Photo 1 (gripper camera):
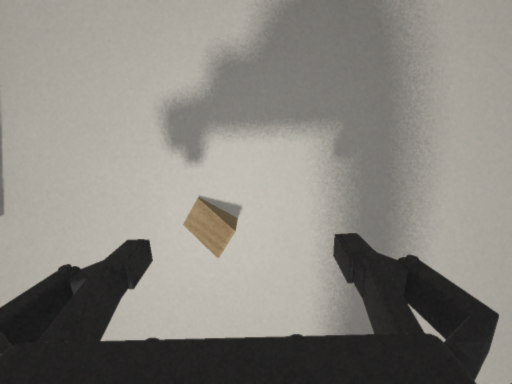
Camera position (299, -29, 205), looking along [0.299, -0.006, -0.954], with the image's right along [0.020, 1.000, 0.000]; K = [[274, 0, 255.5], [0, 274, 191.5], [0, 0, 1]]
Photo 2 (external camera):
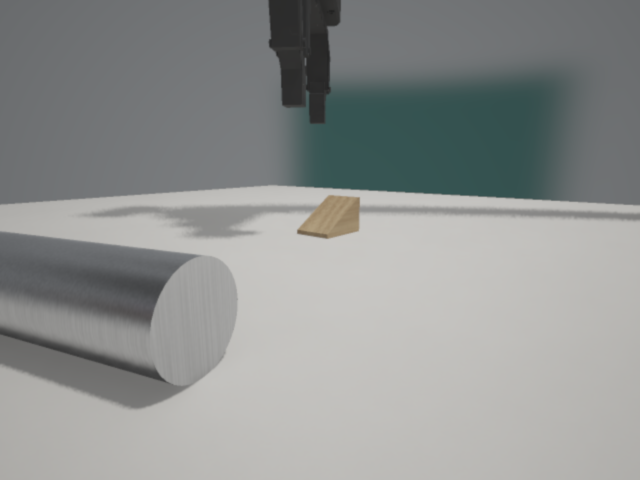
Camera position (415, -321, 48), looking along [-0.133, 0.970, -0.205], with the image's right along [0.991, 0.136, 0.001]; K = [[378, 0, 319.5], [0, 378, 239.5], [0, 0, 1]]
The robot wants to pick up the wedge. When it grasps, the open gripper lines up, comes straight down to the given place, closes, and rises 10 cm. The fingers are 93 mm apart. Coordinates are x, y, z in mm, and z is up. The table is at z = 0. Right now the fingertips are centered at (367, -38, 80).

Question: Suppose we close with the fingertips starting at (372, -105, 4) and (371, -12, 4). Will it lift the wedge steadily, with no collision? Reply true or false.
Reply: false
